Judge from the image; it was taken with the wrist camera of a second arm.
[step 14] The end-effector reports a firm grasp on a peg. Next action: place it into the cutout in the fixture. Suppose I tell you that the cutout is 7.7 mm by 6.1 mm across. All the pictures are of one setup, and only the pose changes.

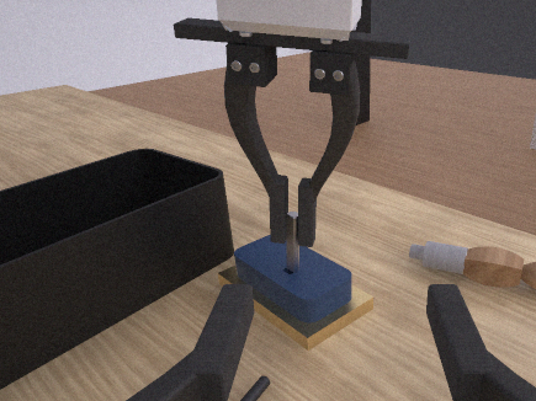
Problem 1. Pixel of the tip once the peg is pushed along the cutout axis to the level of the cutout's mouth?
(293, 272)
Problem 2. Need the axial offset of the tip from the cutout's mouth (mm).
2.5 mm

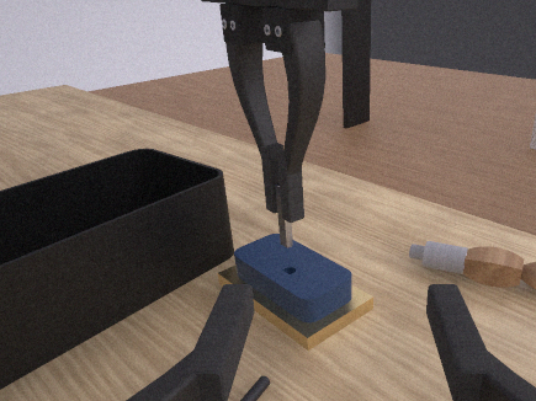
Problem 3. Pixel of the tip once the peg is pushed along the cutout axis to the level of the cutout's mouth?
(288, 270)
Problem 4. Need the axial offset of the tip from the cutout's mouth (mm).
17.1 mm

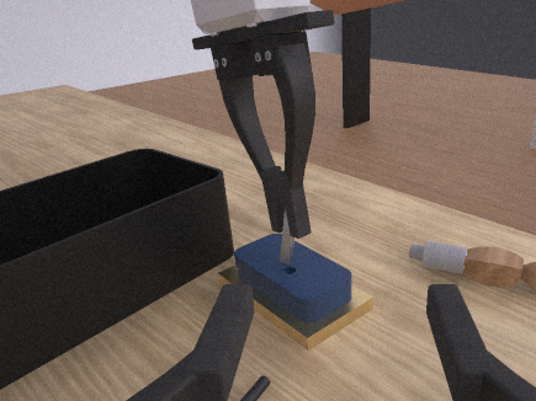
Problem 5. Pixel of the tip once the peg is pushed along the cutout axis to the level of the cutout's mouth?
(286, 266)
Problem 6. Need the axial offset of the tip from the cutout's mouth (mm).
2.5 mm

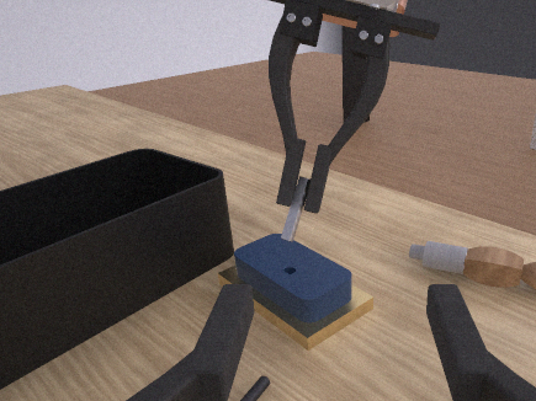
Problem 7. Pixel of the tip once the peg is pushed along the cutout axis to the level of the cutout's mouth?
(288, 269)
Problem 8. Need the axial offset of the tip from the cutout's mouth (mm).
19.4 mm

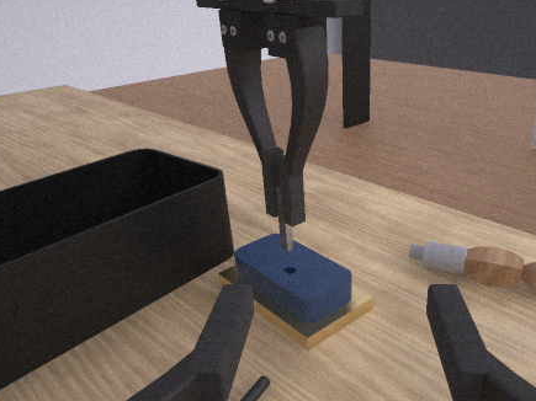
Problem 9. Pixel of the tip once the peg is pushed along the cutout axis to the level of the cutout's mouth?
(288, 270)
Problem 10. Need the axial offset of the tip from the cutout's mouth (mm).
14.7 mm

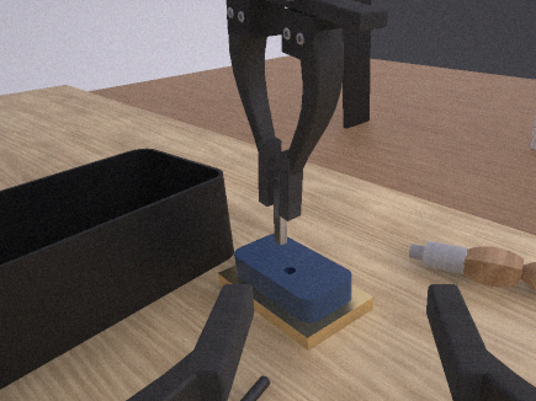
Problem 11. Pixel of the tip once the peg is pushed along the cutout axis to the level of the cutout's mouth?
(283, 273)
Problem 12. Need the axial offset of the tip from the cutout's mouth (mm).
20.4 mm

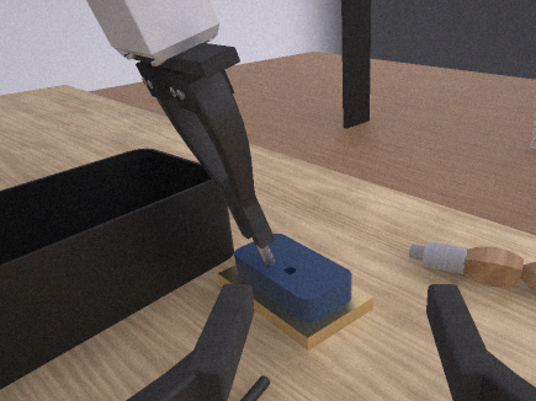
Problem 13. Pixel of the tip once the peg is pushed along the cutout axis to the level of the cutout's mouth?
(269, 265)
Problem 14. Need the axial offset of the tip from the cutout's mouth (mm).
1.4 mm

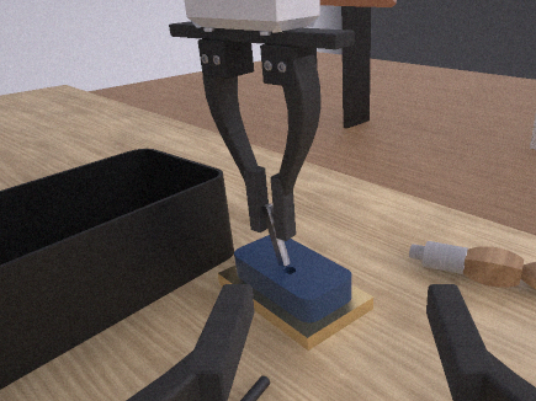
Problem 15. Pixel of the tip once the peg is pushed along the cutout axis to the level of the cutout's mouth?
(284, 268)
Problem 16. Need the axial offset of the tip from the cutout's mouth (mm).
2.4 mm
